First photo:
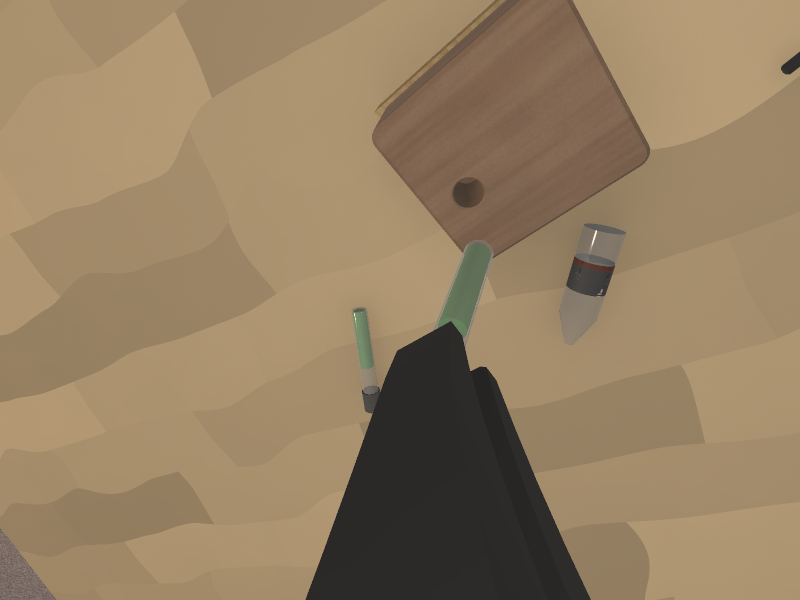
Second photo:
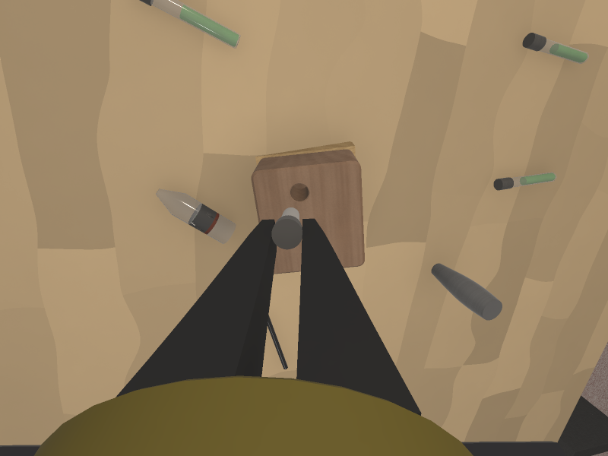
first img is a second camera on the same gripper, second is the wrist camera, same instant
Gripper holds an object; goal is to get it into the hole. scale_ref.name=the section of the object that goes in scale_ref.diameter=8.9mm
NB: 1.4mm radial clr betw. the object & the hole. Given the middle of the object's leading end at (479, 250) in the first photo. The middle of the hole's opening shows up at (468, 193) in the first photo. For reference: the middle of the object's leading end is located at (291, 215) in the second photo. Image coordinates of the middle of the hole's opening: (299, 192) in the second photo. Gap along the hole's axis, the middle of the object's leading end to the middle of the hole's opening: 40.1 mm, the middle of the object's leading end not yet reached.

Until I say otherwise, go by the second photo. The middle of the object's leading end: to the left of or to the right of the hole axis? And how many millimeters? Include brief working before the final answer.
Tip at (291, 215), hole at (299, 192)
Gap along the axis ≈ 40.1 mm
Pushed straight in, it lands at (293, 192)
Its miss has a component of 5.8 px to the left
Scale that way ≈ 1.57 px/mm
Offset = 5.8 / 1.57 = 3.7 mm
So: 3.7 mm left
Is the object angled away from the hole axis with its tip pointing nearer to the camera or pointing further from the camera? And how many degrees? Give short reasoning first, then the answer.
If it were straight, the object would be seen about 21° from end-on
It's seen about 6° from end-on
Its rear end leans 21 - 6 = 15° nearer to the camera, so its tip points further from the camera
So: 15° further
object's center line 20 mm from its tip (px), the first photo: (465, 291)
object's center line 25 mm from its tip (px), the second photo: (289, 221)
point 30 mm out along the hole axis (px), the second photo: (298, 209)
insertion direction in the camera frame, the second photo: [0.01, -0.40, 0.92]
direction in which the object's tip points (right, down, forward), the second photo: [-0.02, -0.14, 0.99]
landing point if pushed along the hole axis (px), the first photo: (473, 201)
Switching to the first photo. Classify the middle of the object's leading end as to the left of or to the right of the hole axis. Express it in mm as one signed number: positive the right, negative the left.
+1.3
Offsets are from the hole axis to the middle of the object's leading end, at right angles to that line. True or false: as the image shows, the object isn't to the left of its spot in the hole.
True
